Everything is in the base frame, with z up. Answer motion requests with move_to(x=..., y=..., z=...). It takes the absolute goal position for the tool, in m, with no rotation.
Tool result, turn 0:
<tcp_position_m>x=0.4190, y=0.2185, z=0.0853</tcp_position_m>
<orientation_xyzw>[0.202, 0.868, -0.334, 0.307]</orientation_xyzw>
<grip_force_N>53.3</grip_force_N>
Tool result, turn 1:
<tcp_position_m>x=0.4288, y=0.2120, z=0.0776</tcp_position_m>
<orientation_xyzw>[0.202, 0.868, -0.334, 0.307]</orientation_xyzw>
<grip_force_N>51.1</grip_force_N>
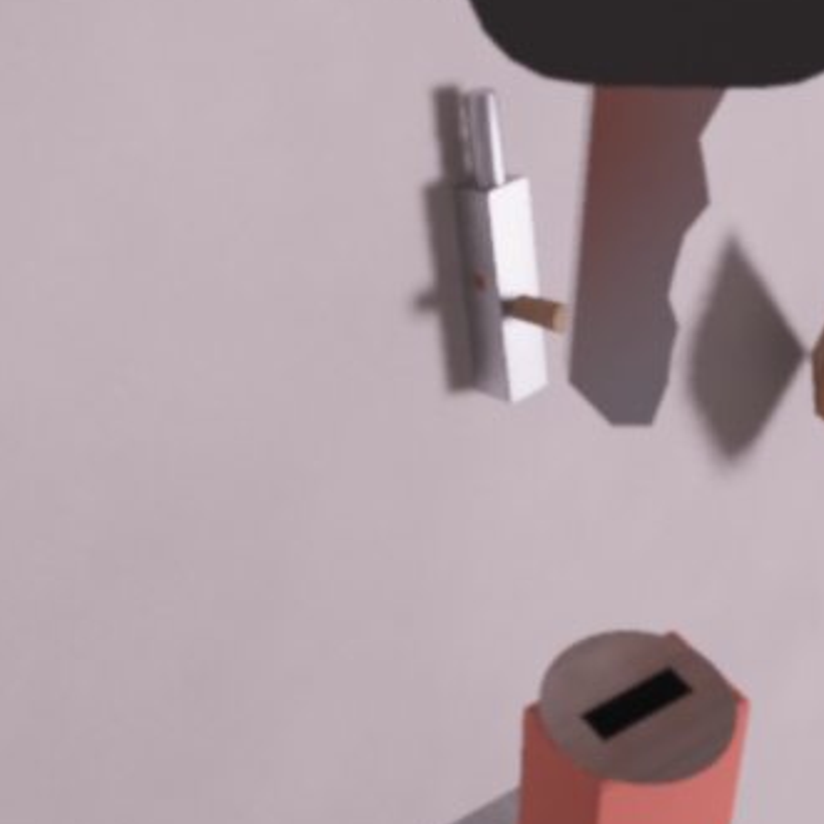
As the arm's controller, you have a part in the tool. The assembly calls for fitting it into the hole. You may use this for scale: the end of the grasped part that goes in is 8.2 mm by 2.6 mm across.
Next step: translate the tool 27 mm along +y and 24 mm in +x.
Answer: move_to(x=0.4528, y=0.2390, z=0.0776)
